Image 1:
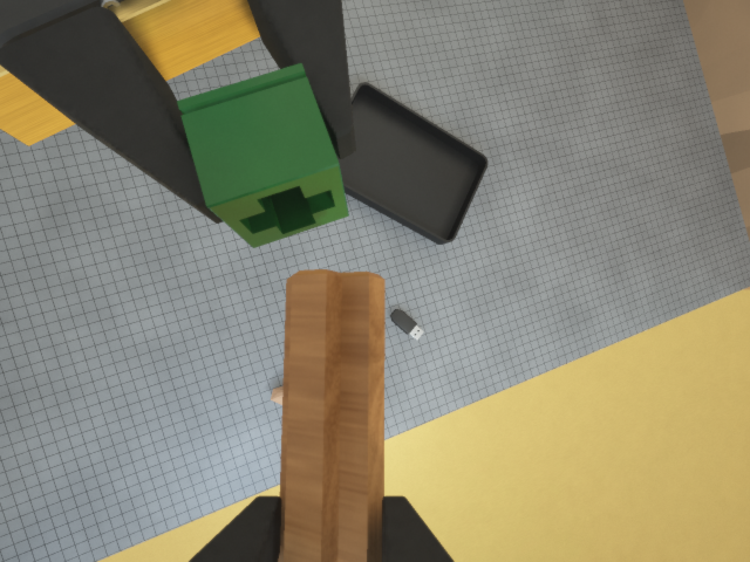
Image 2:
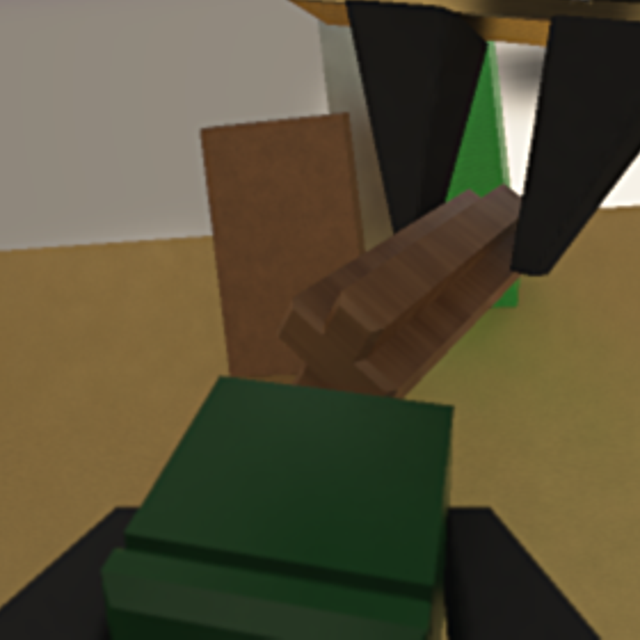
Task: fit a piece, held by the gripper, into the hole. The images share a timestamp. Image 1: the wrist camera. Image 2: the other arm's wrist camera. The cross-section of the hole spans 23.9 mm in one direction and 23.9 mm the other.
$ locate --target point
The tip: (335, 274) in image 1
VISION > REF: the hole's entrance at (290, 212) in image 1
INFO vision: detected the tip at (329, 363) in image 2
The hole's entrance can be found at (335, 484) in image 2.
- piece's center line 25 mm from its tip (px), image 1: (333, 379)
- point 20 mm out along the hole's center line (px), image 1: (313, 283)
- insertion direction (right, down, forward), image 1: [-0.34, -0.92, 0.20]
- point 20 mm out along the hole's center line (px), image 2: (365, 385)
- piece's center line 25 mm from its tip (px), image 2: (404, 304)
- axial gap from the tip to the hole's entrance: 20.5 mm
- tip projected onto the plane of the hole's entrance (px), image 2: (291, 461)
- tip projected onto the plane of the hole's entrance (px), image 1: (310, 201)

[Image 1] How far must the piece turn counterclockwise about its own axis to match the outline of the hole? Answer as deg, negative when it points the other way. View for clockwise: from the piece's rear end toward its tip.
-25

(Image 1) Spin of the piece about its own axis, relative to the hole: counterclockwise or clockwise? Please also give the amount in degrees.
counterclockwise, 25 deg

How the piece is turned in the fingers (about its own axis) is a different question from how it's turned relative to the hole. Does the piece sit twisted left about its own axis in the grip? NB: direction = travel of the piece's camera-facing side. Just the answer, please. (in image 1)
yes

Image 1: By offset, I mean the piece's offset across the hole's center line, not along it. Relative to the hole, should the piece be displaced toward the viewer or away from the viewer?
Away from the viewer

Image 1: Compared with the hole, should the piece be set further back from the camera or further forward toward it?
Further back

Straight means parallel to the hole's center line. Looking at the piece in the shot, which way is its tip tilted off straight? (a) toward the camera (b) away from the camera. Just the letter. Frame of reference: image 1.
a

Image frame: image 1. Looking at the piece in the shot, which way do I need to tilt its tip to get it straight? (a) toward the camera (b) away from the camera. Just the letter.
b

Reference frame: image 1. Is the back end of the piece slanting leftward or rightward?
It slants leftward.

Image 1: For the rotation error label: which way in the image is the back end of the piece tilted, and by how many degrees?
Left, 20°

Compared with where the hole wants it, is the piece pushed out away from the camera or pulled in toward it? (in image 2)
Pulled in

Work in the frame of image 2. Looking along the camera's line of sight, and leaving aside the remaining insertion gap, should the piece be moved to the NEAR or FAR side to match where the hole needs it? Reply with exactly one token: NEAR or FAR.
FAR
